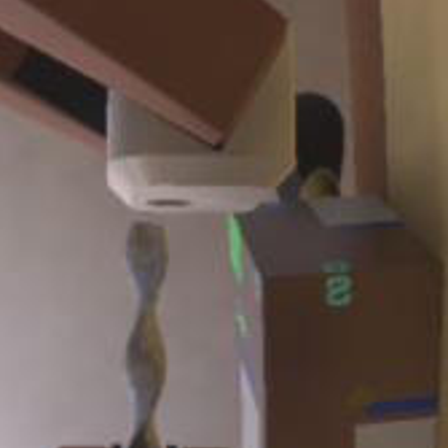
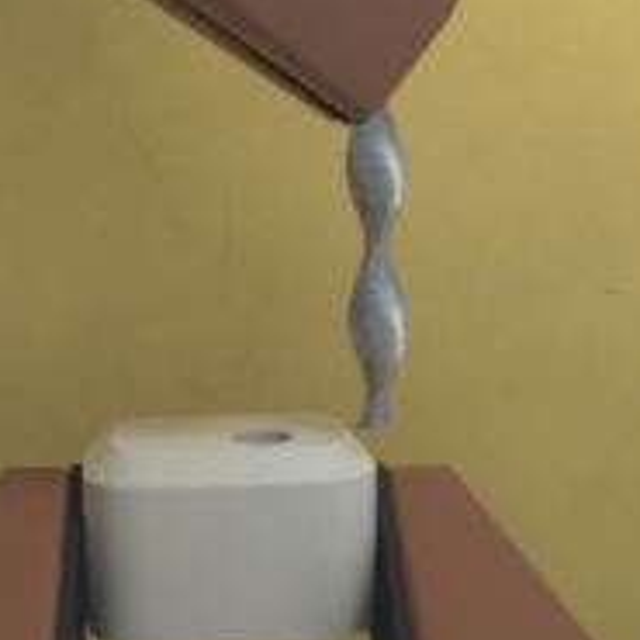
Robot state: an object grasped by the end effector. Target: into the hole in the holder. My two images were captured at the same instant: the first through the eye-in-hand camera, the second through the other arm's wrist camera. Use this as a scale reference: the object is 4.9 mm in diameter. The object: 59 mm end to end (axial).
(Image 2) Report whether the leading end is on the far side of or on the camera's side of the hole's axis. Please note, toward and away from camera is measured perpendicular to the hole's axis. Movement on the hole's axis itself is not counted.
Camera's side
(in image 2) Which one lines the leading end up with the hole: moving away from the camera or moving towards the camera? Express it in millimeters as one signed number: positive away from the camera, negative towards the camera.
1
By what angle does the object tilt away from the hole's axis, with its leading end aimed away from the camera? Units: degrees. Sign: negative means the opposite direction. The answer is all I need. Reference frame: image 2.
0.0
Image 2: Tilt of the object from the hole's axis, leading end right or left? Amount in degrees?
0.0 degrees
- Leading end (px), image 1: (147, 224)
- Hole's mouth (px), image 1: (169, 203)
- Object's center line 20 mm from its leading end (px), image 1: (144, 403)
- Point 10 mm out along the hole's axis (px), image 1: (168, 299)
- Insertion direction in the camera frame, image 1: [0.02, -0.99, 0.13]
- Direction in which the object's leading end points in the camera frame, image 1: [0.02, -0.99, 0.13]
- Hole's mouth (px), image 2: (262, 437)
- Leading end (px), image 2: (378, 424)
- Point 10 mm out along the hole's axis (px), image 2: (260, 318)
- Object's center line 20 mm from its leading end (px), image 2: (376, 180)
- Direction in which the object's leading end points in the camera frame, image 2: [0.02, 1.00, 0.02]
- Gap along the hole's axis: 1 mm
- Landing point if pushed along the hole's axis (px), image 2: (378, 437)
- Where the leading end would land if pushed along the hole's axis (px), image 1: (147, 214)
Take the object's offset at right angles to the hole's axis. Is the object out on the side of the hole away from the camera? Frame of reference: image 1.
Yes
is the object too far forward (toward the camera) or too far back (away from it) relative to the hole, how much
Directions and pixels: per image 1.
too far back, 9 mm
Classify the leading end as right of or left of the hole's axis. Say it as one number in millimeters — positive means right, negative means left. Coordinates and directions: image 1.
-2
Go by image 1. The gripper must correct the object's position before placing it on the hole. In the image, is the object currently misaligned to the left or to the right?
To the left
